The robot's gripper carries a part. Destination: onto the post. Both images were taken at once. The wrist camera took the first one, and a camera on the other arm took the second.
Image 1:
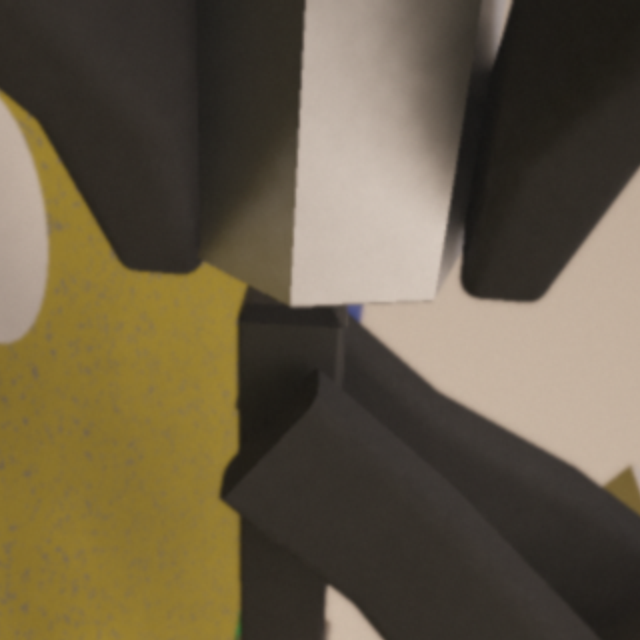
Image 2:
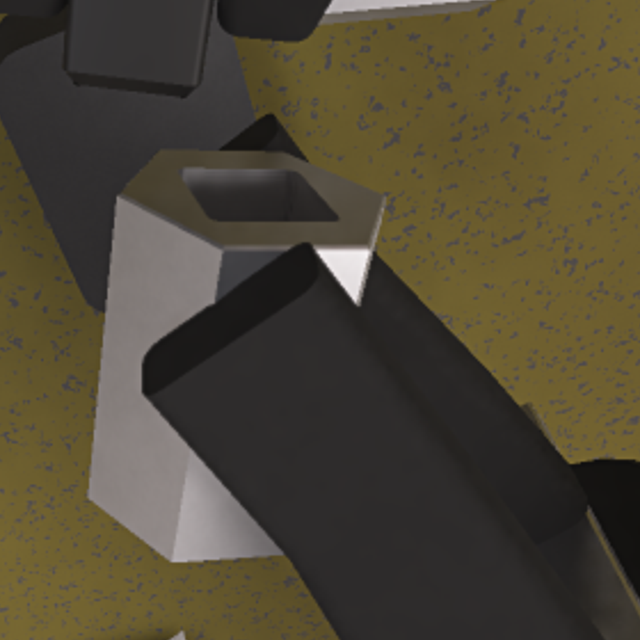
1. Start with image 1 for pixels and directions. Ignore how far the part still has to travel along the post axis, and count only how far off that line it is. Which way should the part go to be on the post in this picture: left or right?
left
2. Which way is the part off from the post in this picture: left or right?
right
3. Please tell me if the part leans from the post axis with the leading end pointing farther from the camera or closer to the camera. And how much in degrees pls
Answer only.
Farther, 1 degree
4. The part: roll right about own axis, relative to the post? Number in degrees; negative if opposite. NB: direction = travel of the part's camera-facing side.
-13
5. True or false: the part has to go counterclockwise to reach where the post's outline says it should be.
True.
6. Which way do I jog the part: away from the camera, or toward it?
away
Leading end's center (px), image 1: x=333, y=257
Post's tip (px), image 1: x=295, y=290
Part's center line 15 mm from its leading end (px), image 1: x=347, y=83
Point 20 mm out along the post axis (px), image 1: x=301, y=91
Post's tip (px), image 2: x=130, y=75
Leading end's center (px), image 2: x=256, y=194
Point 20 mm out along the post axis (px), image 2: x=109, y=264
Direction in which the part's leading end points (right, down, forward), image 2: [0.09, -0.80, -0.59]
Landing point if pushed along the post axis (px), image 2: x=273, y=108
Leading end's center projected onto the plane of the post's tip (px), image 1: x=328, y=338
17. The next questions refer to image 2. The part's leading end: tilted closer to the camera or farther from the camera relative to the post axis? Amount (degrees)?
Farther, 1 degree
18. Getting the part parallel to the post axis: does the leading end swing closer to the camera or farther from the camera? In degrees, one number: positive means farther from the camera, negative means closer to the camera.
-1
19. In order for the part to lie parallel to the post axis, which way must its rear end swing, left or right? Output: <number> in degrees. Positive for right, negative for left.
-1
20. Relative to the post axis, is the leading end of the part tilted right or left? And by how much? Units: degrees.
Left, 1 degree
